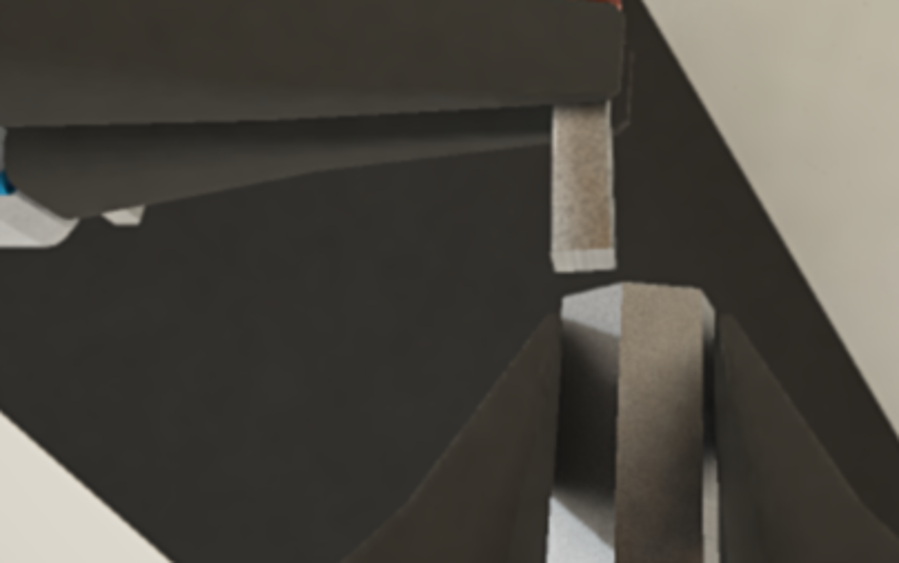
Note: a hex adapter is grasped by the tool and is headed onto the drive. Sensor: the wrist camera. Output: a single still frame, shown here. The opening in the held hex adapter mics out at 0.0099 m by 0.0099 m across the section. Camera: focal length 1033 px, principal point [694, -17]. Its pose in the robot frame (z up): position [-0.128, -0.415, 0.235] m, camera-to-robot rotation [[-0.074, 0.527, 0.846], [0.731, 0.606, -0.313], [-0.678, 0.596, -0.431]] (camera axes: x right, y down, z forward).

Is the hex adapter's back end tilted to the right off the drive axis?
no
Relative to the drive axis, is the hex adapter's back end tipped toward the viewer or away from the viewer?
away
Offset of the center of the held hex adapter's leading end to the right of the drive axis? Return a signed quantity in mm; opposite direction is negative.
8
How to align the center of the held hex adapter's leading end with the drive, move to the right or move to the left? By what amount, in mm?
left, 8 mm
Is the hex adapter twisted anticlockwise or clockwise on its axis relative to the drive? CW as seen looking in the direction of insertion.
anticlockwise
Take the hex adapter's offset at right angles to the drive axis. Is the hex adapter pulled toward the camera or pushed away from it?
pulled
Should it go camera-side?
No.
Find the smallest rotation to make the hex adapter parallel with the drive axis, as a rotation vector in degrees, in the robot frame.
[-3, -2, 2]
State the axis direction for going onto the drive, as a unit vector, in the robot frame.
[0.03, -0.73, -0.68]
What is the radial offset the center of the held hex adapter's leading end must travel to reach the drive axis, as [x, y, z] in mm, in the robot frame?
[4.5, -5.6, 6.1]
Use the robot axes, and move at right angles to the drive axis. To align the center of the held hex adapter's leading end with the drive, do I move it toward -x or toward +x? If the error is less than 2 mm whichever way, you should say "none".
+x
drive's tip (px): [584, 260]
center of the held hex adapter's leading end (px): [640, 302]
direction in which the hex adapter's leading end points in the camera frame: [-0.01, -0.86, 0.52]
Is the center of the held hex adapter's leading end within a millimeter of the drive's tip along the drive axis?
no
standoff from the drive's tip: 8 mm
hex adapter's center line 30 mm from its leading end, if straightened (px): [649, 530]
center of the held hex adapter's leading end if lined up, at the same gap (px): [584, 314]
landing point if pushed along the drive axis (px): [638, 248]
